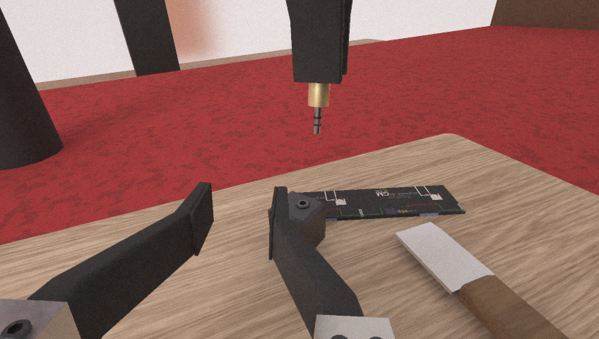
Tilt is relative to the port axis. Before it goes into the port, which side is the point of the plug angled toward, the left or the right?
It's angled toward the left.

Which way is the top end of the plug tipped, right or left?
It's tipped right.

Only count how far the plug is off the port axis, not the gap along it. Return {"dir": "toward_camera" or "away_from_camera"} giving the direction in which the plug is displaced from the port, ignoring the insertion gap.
{"dir": "toward_camera"}

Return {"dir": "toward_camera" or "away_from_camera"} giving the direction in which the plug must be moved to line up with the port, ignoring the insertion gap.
{"dir": "away_from_camera"}

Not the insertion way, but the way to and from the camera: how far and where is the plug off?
1.4 mm too close to the camera

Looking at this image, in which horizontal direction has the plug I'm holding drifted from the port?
To the right.

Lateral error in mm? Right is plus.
7.8 mm

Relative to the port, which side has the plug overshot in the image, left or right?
Right

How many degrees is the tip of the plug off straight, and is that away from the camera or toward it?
9°, toward the camera

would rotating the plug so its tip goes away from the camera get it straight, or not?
yes

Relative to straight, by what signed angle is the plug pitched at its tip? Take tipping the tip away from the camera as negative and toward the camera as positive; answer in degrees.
+9°
